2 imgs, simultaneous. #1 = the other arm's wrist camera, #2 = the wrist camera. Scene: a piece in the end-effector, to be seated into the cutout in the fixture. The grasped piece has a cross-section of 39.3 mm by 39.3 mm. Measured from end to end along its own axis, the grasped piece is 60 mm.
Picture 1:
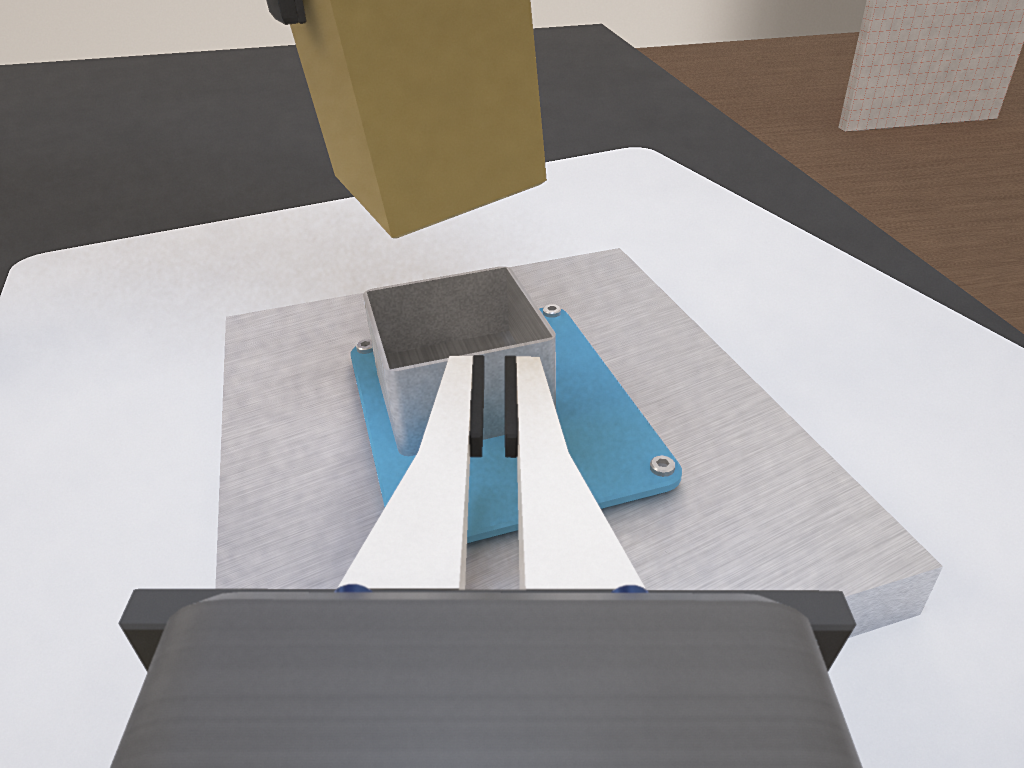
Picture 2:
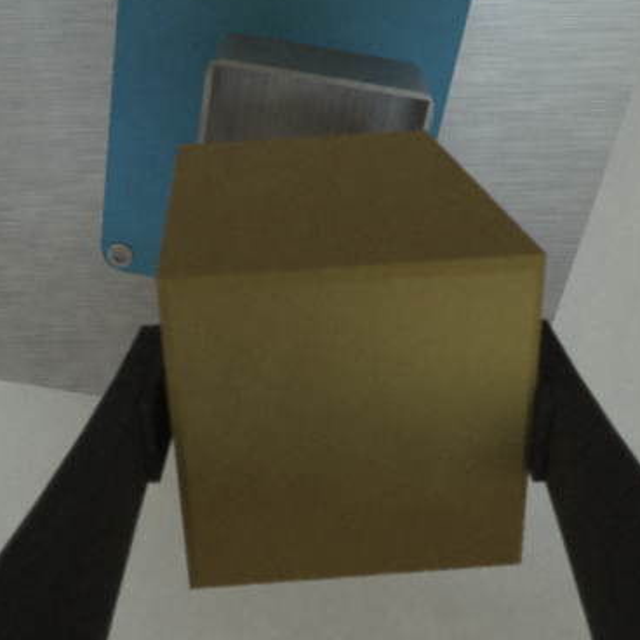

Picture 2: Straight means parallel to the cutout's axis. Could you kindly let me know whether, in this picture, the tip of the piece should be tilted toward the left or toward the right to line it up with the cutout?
The tip should be tilted toward the right.

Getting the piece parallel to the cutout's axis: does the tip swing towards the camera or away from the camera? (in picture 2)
towards

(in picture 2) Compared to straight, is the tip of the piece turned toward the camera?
No

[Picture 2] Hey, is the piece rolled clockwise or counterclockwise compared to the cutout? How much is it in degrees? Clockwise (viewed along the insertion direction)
counterclockwise, 12 degrees

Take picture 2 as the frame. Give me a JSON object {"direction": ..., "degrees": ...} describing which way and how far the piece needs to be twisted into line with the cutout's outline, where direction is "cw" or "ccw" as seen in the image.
{"direction": "cw", "degrees": 12}

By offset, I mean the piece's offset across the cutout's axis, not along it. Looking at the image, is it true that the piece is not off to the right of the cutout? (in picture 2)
No

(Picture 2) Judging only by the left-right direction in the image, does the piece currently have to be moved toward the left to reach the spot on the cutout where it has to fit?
Yes

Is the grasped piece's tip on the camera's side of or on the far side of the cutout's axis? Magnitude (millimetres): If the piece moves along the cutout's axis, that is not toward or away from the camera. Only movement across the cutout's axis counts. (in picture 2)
camera's side, 1.7 mm

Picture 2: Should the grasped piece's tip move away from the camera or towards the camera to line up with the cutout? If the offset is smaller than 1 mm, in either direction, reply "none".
away
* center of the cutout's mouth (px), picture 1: [454, 312]
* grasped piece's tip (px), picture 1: [437, 182]
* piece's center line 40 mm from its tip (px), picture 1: [401, 4]
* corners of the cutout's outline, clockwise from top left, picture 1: [366, 291], [505, 267], [552, 337], [389, 369]
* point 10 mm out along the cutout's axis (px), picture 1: [450, 280]
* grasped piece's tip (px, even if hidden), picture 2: [306, 251]
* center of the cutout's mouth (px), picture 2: [303, 185]
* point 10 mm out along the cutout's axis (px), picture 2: [301, 202]
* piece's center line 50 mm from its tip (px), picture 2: [344, 394]
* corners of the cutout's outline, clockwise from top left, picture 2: [213, 64], [429, 100], [383, 293], [189, 261]
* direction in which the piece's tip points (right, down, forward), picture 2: [-0.05, -0.41, 0.91]
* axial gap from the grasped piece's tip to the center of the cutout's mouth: 38.1 mm
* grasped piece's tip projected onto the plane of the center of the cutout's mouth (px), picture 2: [311, 177]
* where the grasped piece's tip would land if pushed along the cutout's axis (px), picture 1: [451, 317]

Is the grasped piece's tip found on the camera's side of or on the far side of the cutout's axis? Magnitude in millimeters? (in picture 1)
camera's side, 2.1 mm

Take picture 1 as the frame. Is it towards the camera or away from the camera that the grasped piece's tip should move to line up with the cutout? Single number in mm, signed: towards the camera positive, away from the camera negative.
-2.1
